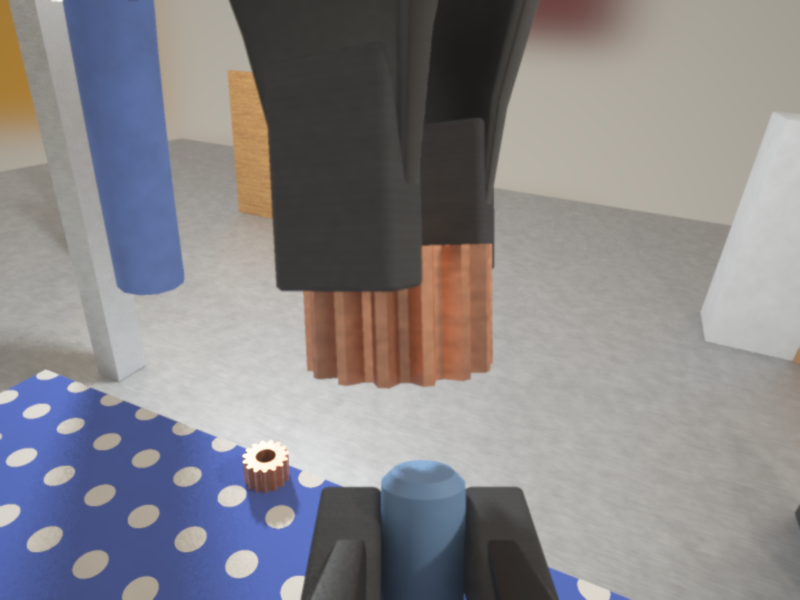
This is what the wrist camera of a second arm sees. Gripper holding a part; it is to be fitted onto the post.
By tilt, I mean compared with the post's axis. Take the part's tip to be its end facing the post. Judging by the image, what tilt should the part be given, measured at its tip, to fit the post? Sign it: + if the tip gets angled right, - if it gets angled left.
-2°
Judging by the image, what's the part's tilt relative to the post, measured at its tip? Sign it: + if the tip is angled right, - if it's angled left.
2°
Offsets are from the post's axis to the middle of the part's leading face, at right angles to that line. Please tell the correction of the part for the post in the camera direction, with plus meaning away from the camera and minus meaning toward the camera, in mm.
-2 mm
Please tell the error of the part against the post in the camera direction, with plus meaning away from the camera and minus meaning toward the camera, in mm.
+2 mm
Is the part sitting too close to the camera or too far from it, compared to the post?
Too far
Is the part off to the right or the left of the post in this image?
The left
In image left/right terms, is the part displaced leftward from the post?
Yes
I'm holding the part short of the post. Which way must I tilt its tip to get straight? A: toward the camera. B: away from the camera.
A
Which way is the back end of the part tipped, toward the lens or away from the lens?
Toward the lens
